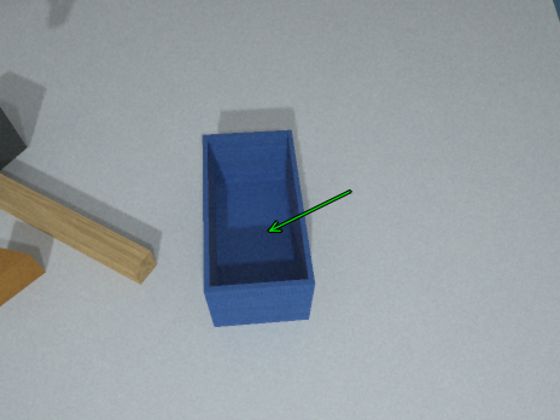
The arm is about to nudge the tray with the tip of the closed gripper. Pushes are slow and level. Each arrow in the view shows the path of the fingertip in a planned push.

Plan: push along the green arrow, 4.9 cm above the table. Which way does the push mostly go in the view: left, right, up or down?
left

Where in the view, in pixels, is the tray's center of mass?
(254, 229)

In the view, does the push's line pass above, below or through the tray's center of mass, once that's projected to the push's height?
Below it

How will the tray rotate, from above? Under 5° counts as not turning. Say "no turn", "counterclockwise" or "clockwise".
clockwise
